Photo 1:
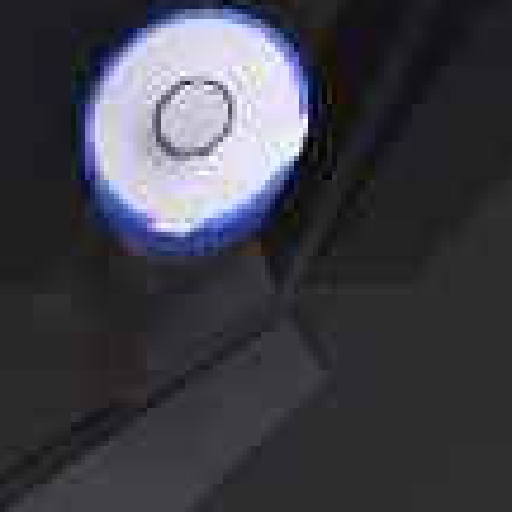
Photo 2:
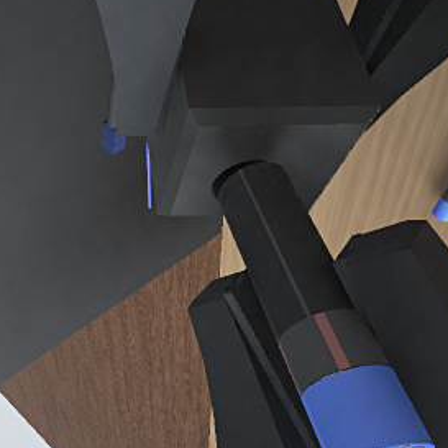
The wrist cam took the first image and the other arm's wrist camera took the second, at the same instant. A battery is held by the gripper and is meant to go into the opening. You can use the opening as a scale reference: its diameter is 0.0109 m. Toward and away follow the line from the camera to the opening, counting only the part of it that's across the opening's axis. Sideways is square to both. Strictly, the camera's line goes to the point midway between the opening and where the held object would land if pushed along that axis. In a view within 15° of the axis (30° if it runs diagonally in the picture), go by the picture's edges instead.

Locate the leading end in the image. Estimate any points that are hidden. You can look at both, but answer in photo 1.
(178, 224)

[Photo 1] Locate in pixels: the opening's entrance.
(223, 151)

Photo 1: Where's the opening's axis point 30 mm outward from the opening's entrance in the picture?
(325, 81)

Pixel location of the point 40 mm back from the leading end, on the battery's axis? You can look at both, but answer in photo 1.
(191, 134)

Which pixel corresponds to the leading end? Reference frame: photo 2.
(251, 186)

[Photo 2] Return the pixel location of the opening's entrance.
(245, 183)

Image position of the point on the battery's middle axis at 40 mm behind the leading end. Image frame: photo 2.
(367, 429)

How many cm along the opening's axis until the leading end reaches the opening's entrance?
0.6 cm

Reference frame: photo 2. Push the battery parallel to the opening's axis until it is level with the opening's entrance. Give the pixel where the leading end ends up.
(243, 156)

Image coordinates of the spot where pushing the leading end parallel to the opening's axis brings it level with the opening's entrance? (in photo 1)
(164, 231)

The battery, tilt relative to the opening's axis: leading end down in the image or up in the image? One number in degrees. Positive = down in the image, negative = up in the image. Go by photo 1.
1

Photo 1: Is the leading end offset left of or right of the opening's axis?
Left

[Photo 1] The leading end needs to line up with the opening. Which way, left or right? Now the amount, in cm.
Right, 0.4 cm

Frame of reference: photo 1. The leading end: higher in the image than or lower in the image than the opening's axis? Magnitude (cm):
Lower, 0.6 cm

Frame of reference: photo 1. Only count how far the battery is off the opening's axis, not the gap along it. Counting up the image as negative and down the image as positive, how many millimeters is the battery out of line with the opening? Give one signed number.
+6 mm

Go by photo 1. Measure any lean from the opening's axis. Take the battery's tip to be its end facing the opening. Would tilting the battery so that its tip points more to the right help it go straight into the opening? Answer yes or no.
no

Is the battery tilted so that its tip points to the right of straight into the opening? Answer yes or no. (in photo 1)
yes

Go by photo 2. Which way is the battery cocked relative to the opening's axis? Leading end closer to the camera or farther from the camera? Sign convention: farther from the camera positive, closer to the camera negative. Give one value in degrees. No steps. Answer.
3

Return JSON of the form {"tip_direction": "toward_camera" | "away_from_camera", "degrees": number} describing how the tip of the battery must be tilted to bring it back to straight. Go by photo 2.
{"tip_direction": "toward_camera", "degrees": 3}
